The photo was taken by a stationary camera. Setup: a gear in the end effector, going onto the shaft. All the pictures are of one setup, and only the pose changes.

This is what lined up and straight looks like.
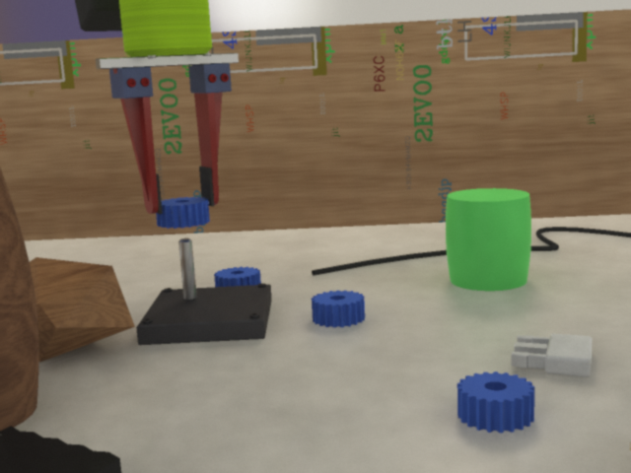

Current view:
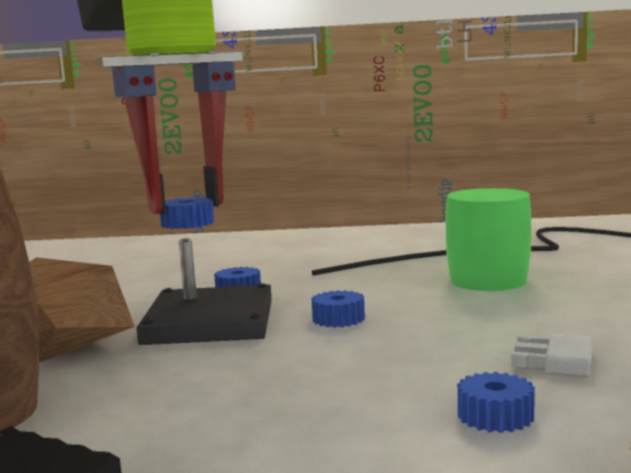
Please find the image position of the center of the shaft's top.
(185, 239)

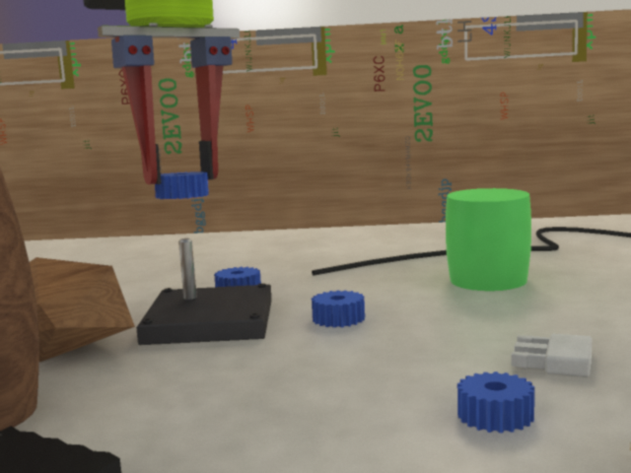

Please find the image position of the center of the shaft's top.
(185, 239)

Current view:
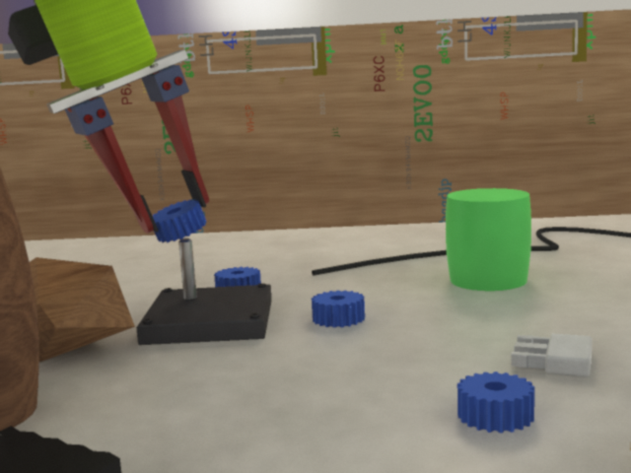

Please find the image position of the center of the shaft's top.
(185, 239)

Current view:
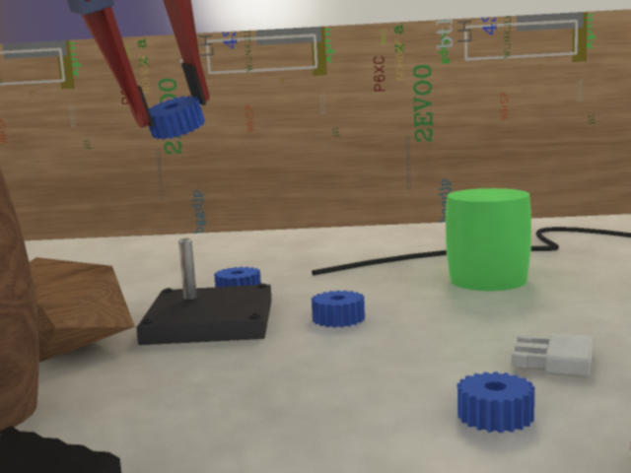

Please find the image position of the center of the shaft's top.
(185, 239)

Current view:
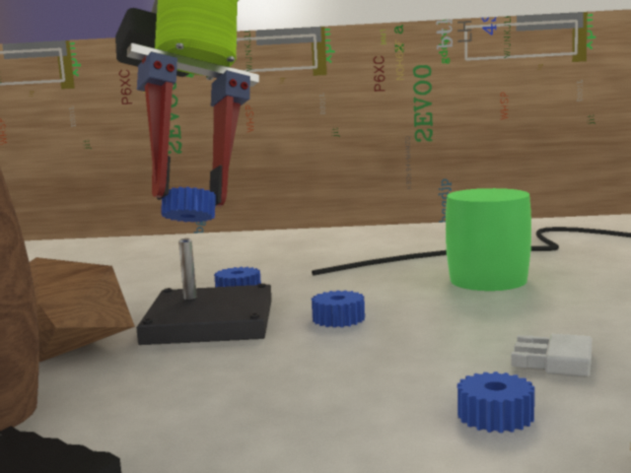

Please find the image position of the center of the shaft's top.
(185, 239)

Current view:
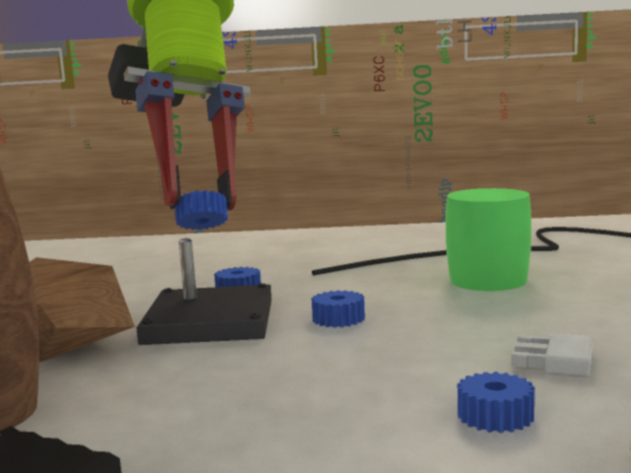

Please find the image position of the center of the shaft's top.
(185, 239)

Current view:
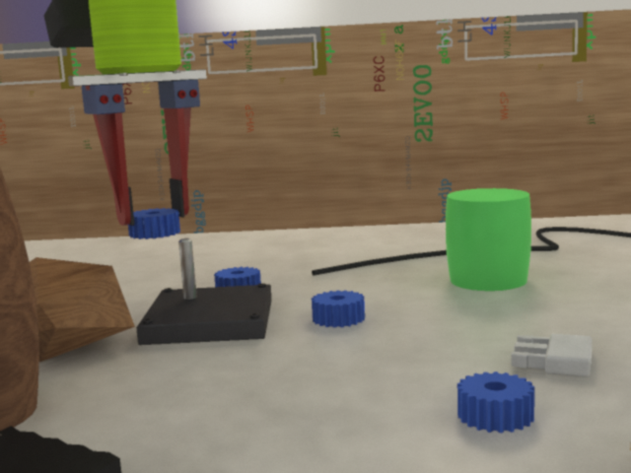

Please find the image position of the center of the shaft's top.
(185, 239)
